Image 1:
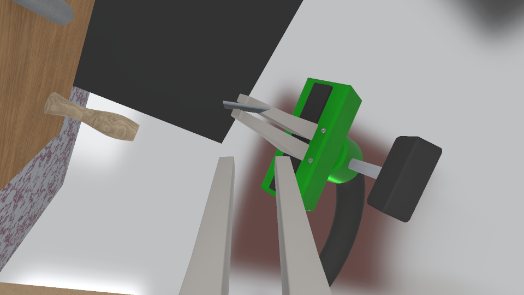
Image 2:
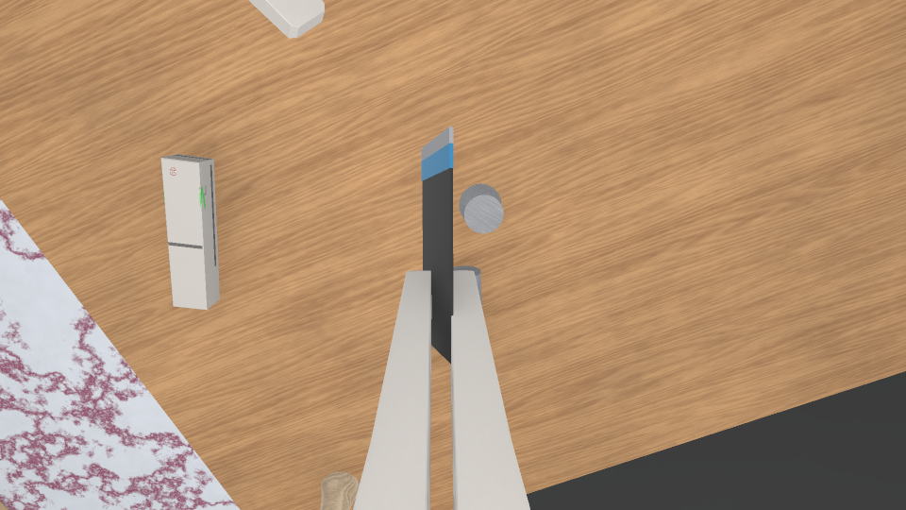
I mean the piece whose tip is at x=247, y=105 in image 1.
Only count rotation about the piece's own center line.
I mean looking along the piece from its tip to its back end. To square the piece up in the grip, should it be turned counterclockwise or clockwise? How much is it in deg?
16.0° clockwise

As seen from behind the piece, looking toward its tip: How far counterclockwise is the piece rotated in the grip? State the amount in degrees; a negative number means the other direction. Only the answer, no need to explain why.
-16.0
